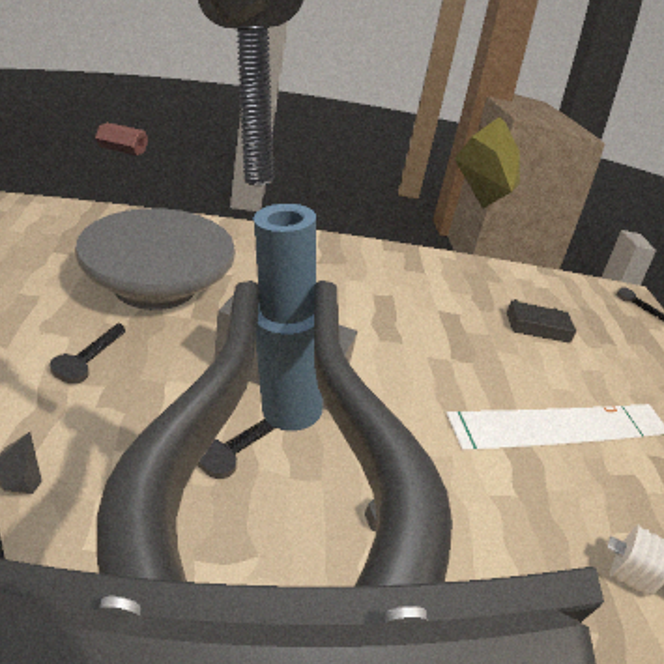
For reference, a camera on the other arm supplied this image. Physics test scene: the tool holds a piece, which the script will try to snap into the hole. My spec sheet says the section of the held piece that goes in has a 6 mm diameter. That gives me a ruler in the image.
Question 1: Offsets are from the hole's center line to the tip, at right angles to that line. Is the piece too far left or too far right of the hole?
left
